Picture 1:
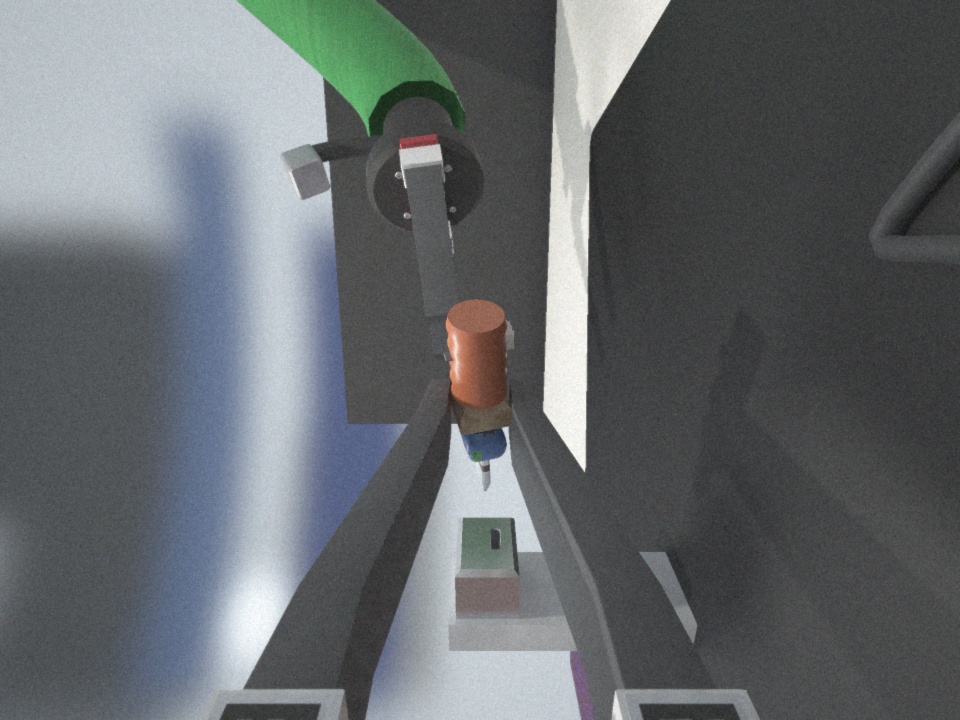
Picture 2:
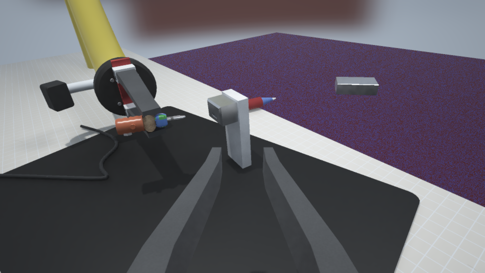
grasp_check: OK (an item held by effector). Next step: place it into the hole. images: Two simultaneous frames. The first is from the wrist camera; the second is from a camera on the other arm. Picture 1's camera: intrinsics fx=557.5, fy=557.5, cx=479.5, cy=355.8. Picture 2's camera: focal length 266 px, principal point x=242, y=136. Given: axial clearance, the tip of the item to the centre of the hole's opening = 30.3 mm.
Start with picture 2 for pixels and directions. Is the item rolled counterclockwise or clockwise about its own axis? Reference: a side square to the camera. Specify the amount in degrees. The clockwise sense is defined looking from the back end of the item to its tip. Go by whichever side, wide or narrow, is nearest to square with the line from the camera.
Can't tell exactly from this view: probably between 49° clockwise and 2° clockwise. A closer look or another angle would help.

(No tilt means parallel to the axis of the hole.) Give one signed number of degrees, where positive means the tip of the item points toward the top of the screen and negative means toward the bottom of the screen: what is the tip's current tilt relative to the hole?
-8

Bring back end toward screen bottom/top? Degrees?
Toward screen bottom, 8°

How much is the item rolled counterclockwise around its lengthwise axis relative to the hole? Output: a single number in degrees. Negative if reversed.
14

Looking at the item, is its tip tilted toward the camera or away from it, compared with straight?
toward

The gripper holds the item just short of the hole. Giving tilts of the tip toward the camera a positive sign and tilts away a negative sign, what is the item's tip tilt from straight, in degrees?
+11°

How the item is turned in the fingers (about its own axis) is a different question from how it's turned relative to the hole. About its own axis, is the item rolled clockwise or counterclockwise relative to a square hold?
counterclockwise

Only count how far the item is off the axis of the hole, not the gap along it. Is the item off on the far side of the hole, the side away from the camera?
Yes

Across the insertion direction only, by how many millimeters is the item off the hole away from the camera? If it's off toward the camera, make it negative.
+6.1 mm
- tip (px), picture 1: x=483, y=486
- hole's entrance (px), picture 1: x=495, y=538
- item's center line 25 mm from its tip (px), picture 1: x=481, y=432
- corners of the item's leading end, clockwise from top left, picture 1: x=480, y=481, x=483, y=480, x=487, y=490, x=483, y=491
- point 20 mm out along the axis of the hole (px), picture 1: x=496, y=494
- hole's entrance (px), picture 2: x=214, y=115
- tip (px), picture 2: x=185, y=116
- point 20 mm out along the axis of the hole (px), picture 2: x=198, y=120
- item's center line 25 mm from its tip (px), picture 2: x=161, y=120
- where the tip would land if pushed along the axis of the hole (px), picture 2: x=210, y=109
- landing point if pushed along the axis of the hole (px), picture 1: x=483, y=555

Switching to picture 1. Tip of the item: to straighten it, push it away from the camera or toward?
Toward

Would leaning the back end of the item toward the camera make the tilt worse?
Yes

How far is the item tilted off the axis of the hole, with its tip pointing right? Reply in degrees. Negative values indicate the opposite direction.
2

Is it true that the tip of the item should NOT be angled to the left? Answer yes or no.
no
